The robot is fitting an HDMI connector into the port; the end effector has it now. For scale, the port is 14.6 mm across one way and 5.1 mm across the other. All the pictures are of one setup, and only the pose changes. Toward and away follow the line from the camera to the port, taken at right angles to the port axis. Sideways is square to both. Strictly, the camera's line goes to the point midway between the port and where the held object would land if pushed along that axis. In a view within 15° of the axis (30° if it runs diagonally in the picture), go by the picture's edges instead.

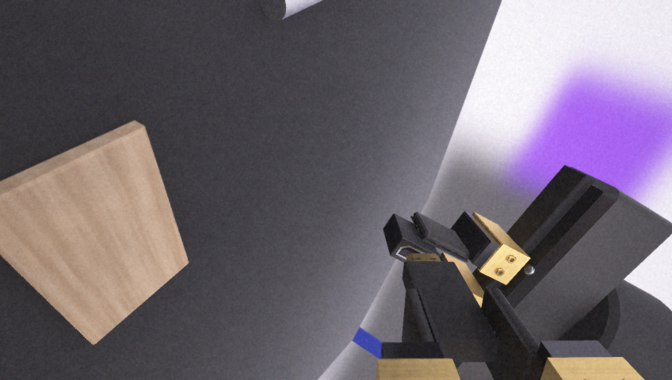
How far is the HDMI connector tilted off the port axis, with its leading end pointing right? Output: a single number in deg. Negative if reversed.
-0.2
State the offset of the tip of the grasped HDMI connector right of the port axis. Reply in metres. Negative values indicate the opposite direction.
0.0026
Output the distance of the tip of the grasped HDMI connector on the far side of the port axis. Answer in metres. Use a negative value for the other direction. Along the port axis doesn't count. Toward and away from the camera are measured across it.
-0.0006
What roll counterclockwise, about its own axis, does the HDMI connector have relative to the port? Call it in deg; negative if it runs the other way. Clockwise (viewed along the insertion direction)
27.7
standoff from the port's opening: 0.0035 m

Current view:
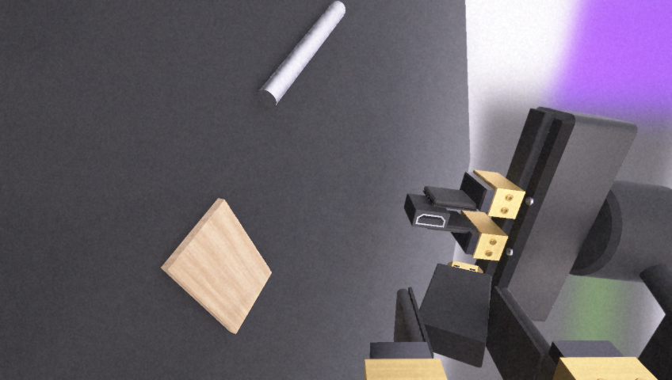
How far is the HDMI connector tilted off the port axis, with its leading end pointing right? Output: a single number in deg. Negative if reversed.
19.6
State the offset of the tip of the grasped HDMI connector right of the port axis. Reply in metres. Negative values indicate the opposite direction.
0.0023
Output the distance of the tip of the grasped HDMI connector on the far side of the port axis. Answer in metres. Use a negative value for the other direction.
-0.0018
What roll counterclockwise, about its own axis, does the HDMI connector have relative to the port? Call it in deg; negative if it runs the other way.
8.6
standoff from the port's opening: 0.0487 m

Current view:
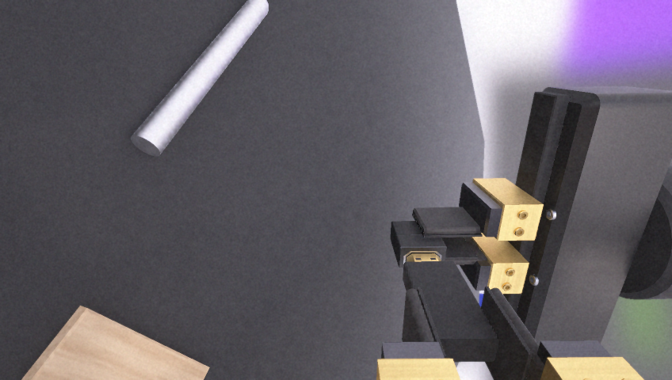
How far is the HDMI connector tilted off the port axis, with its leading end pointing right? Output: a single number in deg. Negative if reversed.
0.0
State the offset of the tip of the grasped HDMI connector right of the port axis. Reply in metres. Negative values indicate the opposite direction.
0.0000
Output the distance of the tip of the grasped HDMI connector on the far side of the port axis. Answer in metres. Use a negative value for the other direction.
0.0000
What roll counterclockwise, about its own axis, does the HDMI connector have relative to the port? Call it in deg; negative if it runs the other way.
0.0
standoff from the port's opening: 0.0002 m

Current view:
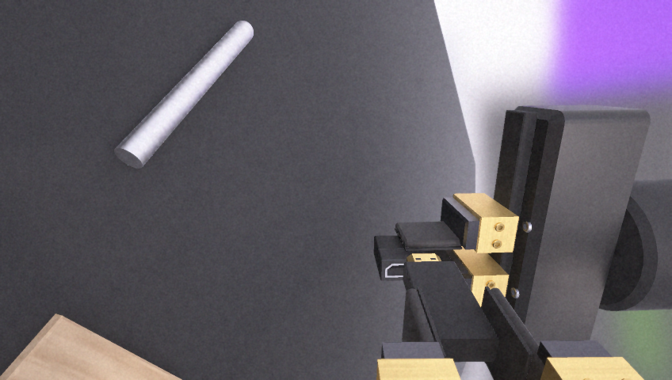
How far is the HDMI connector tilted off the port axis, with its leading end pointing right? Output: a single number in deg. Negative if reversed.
2.6
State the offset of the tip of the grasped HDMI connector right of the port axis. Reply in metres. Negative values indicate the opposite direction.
0.0096
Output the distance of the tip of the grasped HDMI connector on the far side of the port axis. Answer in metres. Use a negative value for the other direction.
-0.0024
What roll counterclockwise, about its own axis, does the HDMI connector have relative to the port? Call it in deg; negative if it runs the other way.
0.0
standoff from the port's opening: 0.0004 m

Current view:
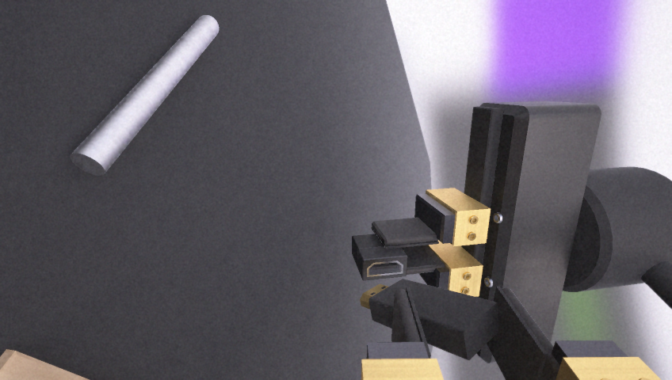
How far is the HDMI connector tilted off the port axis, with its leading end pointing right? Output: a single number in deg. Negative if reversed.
-33.5
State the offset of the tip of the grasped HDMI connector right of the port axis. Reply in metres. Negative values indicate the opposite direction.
-0.0097
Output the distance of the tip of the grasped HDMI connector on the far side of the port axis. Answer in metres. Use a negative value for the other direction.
0.0026
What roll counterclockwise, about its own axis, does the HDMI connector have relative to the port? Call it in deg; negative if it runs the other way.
5.0
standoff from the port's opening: 0.0078 m

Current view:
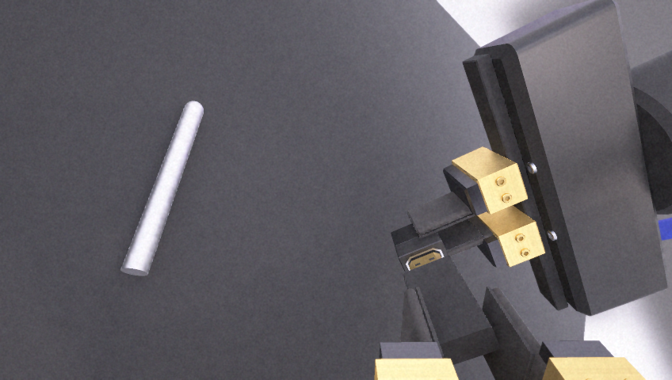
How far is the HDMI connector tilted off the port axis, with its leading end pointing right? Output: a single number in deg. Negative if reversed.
0.0
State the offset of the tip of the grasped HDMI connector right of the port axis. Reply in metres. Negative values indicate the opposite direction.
-0.0002
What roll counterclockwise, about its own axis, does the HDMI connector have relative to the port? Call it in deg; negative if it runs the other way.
0.0
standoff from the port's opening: 0.0012 m

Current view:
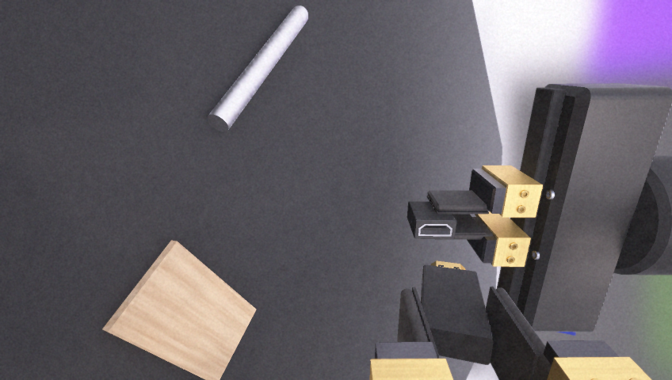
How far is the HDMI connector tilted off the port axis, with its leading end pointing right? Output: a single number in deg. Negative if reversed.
9.1
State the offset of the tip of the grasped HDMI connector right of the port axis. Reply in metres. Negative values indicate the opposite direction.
-0.0021
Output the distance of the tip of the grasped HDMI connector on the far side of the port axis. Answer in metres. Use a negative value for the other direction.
0.0038
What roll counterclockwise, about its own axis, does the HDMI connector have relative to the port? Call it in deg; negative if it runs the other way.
0.0
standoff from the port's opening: 0.0252 m

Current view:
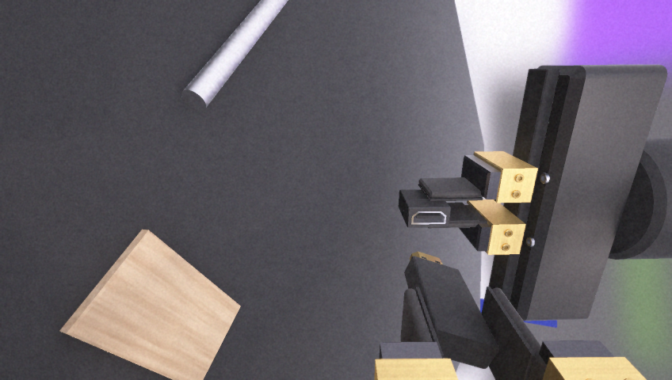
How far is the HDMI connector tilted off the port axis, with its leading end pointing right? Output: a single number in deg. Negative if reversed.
2.2
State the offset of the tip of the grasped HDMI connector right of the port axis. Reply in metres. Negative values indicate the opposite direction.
-0.0095
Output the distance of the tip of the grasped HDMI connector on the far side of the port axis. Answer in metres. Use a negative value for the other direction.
0.0062
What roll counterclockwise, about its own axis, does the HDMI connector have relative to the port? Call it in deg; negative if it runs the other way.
-18.9
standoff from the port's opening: 0.0194 m
